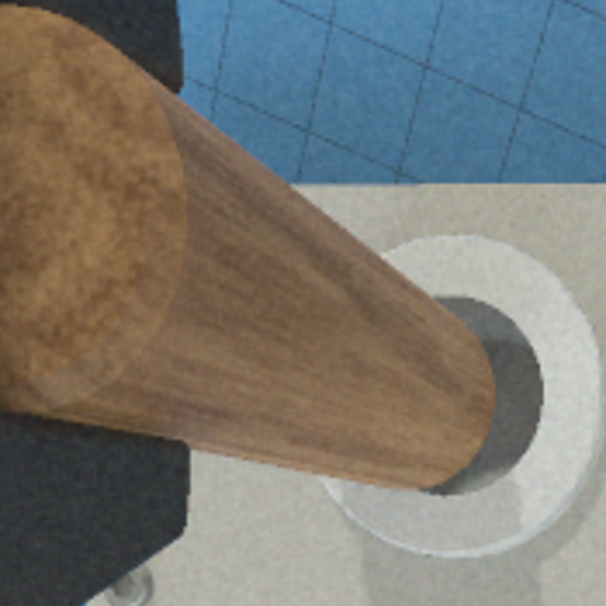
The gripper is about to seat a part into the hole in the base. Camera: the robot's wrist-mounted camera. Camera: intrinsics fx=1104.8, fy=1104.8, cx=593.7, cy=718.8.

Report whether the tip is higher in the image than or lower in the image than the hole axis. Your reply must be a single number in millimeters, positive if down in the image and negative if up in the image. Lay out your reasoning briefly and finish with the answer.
Tip at [408, 398], hole at [447, 396]
Gap along the axis ≈ 1.9 mm
Pushed straight in, it lands at [414, 401]
Its miss has a component of 4.1 px down in the image
Scale that way ≈ 10.0 px/mm
Offset = 4.1 / 10.0 = 0.4 mm
Final answer: 0.4
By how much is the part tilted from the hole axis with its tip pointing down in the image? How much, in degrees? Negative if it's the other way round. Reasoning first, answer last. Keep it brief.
Tip at [408, 398]
50 mm back along its center line: [124, 267]
If it were straight, that would be at [122, 221]
The difference has a component of 46.1 px down in the image
At about 18.38 px/mm, that's 46.1 / 18.38 = 2.5 mm
Its back end leans asin(2.5 / 50) = 3° that way, so its tip points up in the image
Final answer: -3
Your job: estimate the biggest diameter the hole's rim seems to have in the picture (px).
201 px
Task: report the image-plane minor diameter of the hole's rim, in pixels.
188 px
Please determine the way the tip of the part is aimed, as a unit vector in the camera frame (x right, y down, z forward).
[0.16, -0.14, 0.98]
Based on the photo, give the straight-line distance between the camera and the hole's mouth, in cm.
11.8 cm
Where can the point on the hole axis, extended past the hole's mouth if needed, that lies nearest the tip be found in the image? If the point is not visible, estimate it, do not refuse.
[441, 392]
